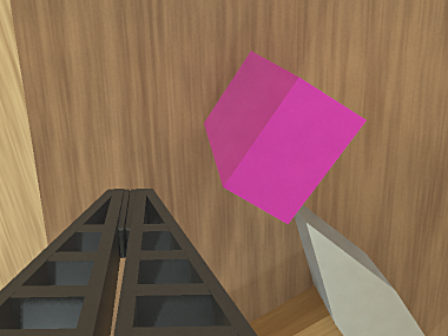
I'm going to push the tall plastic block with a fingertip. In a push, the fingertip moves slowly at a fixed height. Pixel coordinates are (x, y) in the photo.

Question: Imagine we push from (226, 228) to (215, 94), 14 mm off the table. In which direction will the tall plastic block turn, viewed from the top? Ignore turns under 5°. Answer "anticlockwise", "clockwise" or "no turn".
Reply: clockwise
